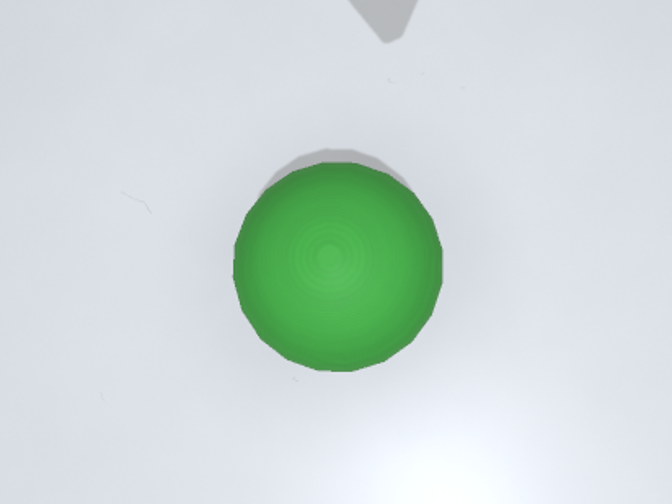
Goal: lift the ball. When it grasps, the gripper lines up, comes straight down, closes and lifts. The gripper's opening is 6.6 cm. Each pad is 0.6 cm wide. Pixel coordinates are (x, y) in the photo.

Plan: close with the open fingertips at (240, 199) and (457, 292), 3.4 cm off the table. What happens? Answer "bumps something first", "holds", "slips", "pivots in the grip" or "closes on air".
holds
